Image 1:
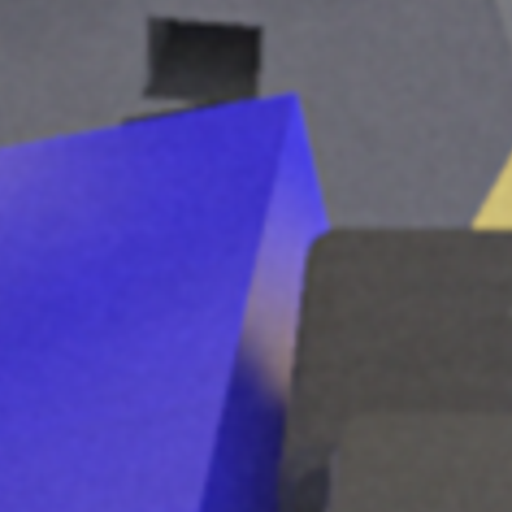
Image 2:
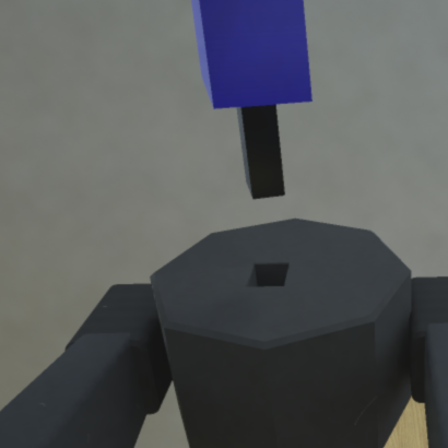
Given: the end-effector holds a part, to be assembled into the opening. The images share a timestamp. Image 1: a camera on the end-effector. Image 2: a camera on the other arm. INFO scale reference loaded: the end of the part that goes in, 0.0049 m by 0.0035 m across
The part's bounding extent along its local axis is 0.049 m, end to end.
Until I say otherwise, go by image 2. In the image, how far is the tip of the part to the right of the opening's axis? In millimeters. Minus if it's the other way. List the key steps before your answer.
Leading end at (265, 189), opening at (268, 274)
Gap along the axis ≈ 10.7 mm
Pushed straight in, it lands at (275, 273)
Its miss has a component of 6.5 px to the right
Scale that way ≈ 8.67 px/mm
Offset = 6.5 / 8.67 = 0.7 mm
Final answer: 0.7

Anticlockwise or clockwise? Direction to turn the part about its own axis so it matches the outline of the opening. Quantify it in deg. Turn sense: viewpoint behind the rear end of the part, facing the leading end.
17 degrees clockwise

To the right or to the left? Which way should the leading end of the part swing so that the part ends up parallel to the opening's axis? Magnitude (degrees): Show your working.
Leading end at (265, 189)
10 mm back along its center line: (255, 100)
If it were straight, that would be at (255, 100)
The difference has a component of 0.0 px to the left
At about 9.96 px/mm, that's 0.0 / 9.96 = 0.0 mm
Its rear end leans asin(0.0 / 10) = 0° that way
Final answer: 0 degrees

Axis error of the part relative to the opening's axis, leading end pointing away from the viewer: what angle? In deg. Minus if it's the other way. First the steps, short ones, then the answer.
If it were straight, the part would be seen about 68° from end-on
It's seen about 68° from end-on
Its rear end leans 68 - 68 = 0°
Final answer: 0

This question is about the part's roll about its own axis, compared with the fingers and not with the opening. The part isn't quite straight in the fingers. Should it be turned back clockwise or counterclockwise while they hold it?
It should be turned back clockwise, 12 degrees.

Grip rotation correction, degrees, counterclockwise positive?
-12°
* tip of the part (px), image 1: (184, 143)
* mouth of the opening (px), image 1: (202, 62)
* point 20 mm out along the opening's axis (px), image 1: (160, 195)
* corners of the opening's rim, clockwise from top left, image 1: (148, 16), (262, 27), (256, 107), (143, 97)
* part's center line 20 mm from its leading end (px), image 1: (134, 304)
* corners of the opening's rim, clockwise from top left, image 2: (254, 263), (289, 262), (283, 285), (246, 286)
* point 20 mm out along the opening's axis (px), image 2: (248, 106)
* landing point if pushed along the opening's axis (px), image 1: (205, 76)

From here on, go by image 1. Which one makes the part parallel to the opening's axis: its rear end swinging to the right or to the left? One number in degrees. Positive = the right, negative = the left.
0
